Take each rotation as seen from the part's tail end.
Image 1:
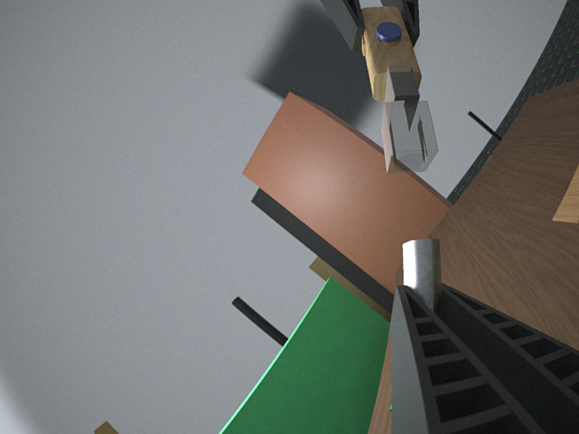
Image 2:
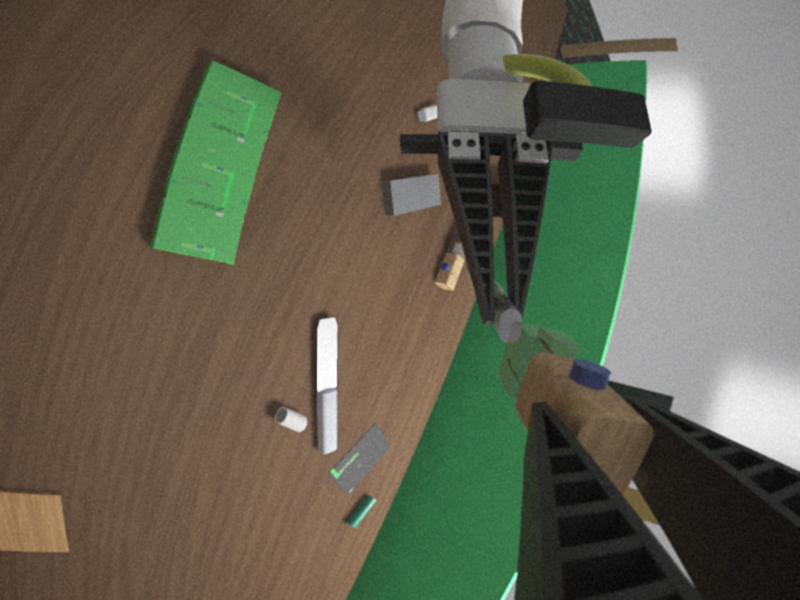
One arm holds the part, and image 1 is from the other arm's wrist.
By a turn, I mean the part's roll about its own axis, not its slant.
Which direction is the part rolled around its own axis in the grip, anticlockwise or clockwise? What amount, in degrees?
Clockwise, 12°
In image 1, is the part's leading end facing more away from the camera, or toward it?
Toward
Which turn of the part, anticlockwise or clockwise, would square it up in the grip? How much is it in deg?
Anticlockwise, 12°
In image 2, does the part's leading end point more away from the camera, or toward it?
Away
